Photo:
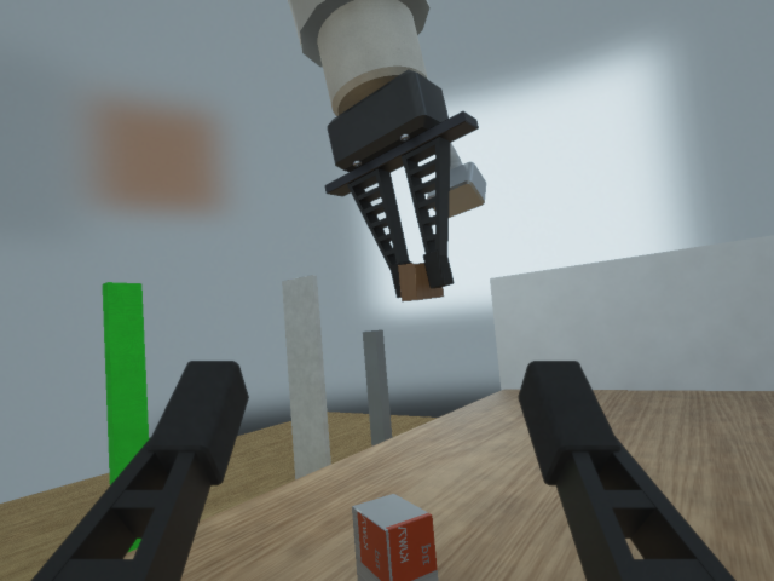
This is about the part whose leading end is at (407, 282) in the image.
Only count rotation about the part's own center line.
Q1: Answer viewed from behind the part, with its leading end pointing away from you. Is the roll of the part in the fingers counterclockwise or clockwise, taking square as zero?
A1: counterclockwise
